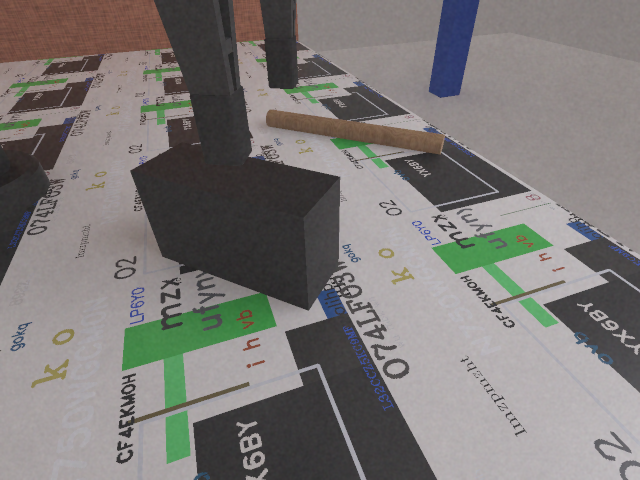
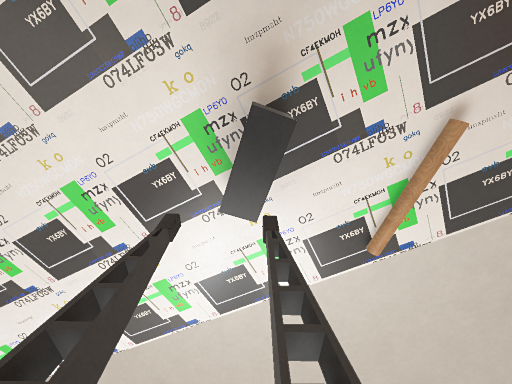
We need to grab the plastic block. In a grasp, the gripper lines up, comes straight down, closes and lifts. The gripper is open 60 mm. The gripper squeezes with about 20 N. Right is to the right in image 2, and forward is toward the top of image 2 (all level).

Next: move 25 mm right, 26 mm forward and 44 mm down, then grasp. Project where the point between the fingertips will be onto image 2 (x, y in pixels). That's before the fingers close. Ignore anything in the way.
(255, 167)

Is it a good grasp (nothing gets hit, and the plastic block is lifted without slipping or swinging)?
Yes.
